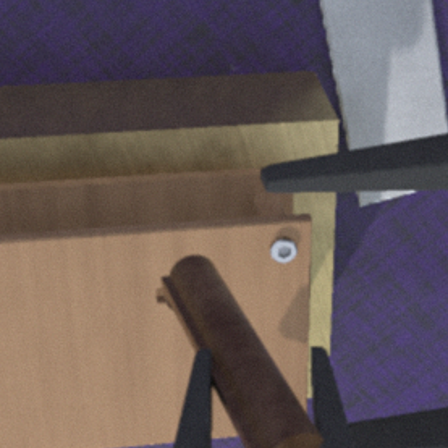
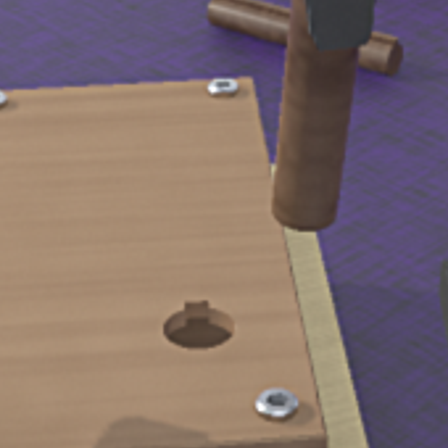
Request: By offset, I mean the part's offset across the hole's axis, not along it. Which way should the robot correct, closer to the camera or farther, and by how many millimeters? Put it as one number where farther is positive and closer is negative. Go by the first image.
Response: +13.8 mm
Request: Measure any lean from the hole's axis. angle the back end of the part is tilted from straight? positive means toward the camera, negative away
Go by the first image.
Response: +3°
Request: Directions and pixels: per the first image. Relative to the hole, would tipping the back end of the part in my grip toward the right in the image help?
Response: No
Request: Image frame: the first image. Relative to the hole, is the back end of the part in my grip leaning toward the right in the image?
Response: Yes
